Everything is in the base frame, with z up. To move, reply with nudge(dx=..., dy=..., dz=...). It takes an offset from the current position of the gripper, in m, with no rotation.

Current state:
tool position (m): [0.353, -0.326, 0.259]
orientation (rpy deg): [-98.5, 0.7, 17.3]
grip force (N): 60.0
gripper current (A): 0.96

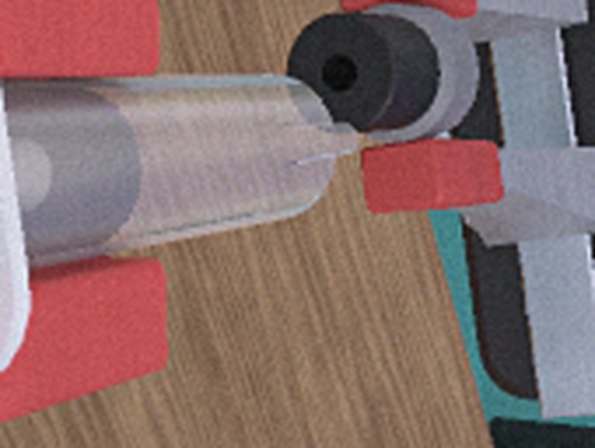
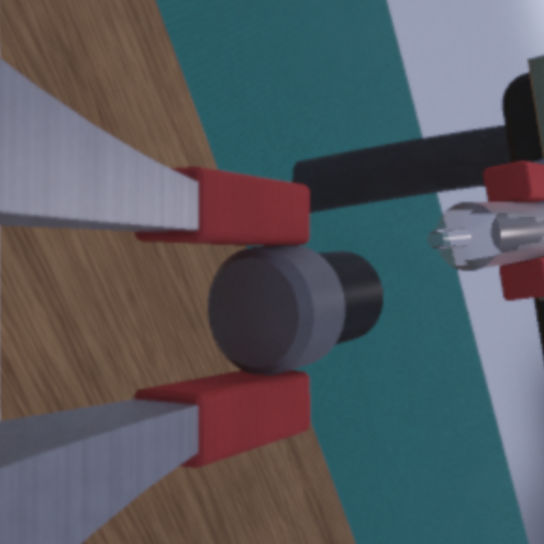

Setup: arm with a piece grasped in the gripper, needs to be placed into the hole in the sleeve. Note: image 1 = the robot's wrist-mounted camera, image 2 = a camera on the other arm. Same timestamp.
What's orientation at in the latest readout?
[-98.5, 0.7, 17.3]
